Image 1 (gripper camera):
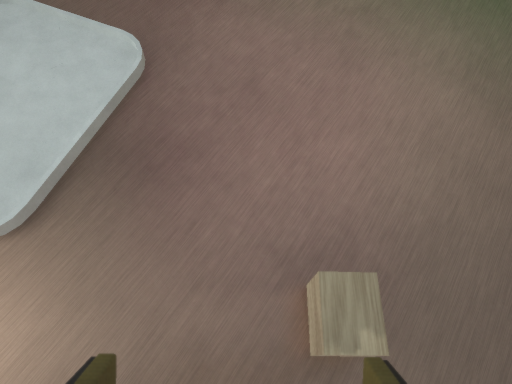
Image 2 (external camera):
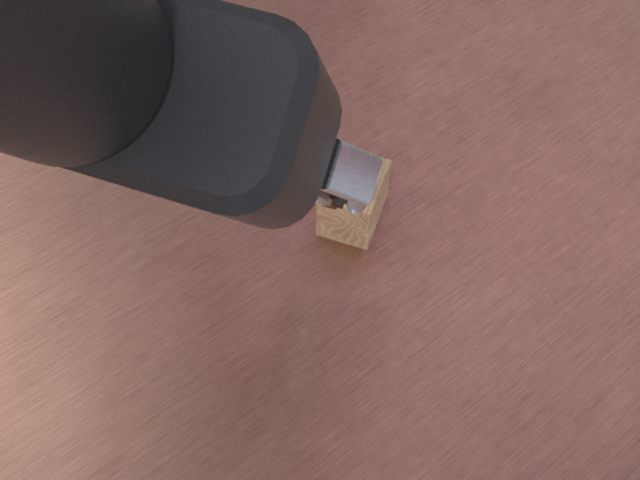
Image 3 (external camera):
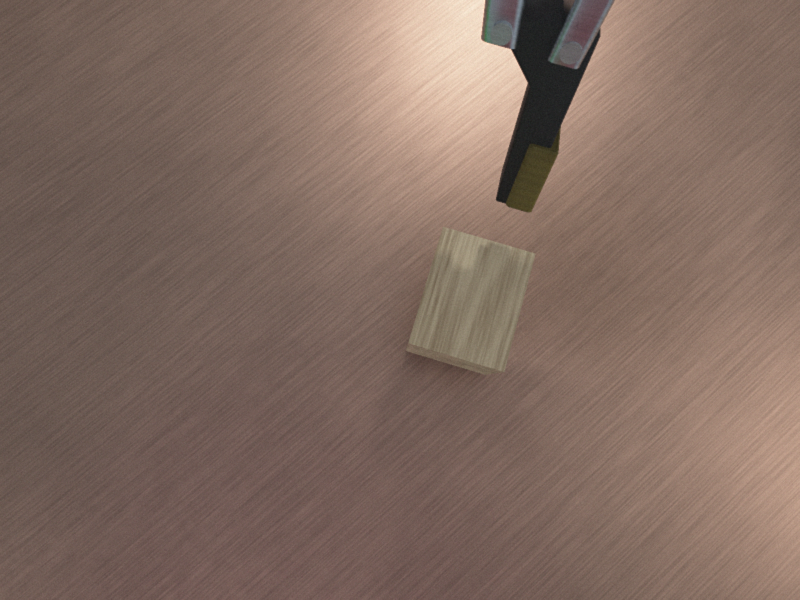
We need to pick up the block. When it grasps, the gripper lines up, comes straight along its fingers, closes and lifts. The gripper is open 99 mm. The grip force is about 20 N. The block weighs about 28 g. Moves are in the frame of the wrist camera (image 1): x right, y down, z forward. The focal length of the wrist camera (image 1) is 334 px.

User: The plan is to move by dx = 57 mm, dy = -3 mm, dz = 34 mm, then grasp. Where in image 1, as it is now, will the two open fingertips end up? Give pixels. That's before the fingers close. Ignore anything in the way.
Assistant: [259, 331] and [453, 334]

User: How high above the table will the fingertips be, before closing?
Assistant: 34 mm

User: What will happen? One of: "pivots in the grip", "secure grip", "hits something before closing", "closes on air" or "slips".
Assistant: secure grip

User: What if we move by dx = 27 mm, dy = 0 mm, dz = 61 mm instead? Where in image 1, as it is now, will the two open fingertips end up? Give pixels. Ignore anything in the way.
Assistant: [207, 317] and [375, 320]
